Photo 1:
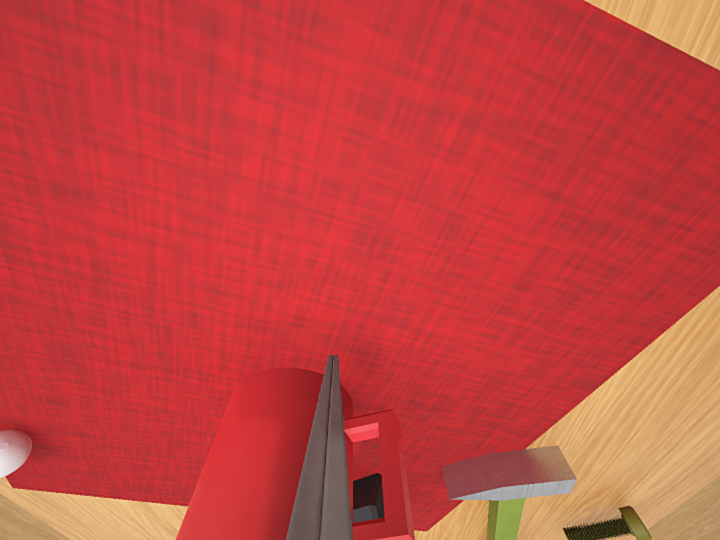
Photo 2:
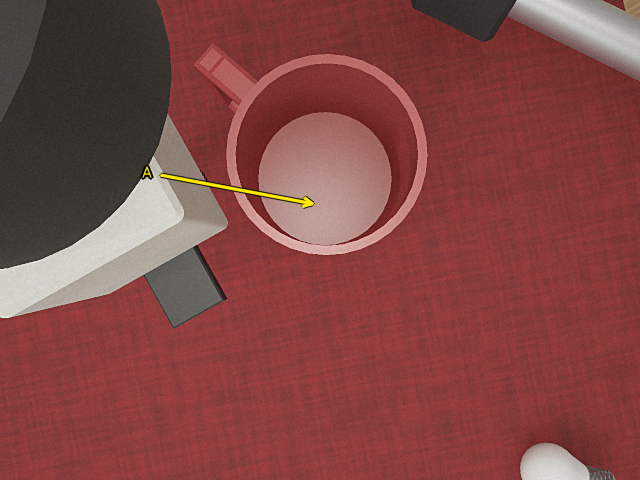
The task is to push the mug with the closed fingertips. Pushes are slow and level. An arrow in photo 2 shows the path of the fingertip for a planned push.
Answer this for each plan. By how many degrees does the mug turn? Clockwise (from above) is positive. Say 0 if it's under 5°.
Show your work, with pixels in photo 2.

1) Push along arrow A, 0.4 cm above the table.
Center of mass: (315, 162)
Path: (161, 175) to (312, 203)
Looking along the push, its line passes 1.7 cm right of the center of mass.
Pushing on the right turns it counterclockwise.
Answer: -36
